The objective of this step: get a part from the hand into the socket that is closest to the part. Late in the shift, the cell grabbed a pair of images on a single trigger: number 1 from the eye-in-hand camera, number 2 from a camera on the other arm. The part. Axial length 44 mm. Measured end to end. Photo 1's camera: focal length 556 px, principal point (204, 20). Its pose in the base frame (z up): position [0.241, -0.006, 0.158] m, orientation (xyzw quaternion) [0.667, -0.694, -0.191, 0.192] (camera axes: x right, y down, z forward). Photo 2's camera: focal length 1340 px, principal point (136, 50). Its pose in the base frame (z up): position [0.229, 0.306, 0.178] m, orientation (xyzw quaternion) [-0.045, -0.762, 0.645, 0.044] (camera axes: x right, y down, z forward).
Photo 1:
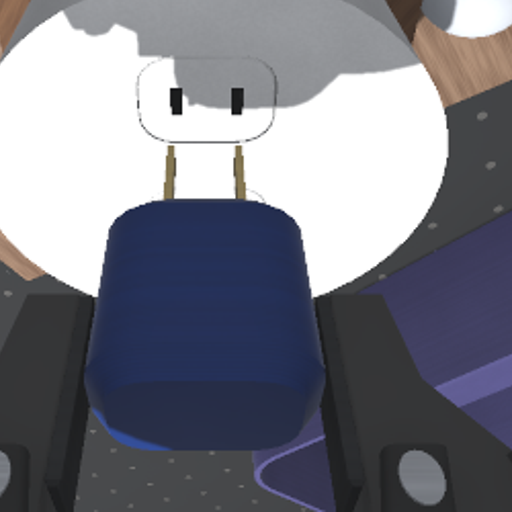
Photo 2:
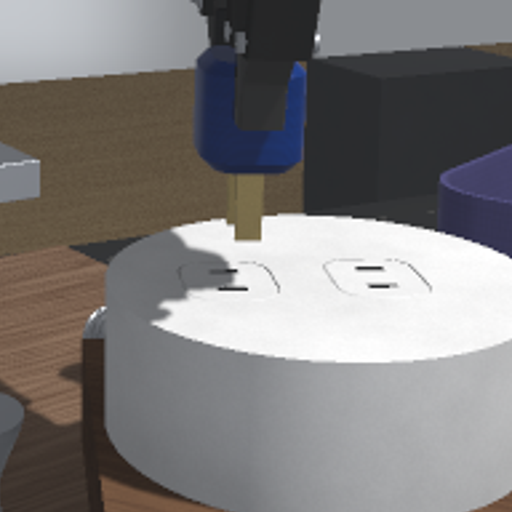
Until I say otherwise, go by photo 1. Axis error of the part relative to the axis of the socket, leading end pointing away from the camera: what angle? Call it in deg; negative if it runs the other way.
-0.9

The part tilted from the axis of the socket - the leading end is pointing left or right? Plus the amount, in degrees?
Right, 0.6°

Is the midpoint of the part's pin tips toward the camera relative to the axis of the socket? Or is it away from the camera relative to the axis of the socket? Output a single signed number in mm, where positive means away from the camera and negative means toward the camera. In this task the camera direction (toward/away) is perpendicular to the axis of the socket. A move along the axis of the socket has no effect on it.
3.3

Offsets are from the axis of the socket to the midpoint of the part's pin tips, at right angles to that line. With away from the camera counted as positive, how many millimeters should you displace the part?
-3.3 mm

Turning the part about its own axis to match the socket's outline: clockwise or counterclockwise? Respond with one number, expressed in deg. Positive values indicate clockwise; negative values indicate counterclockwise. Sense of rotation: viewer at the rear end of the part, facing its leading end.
-0.1

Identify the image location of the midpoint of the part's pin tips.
(204, 156)

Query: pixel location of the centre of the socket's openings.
(206, 102)

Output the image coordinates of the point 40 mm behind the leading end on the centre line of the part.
(204, 381)

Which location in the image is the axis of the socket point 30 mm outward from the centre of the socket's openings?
(209, 221)

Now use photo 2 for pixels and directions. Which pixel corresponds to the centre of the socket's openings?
(228, 280)

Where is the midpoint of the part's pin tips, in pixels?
(243, 233)

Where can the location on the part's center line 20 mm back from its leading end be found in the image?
(246, 153)

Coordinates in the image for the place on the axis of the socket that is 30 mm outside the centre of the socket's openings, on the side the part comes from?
(230, 161)

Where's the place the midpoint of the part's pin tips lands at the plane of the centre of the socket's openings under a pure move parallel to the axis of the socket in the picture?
(241, 280)

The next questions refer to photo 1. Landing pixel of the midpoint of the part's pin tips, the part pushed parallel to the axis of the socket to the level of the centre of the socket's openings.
(204, 114)
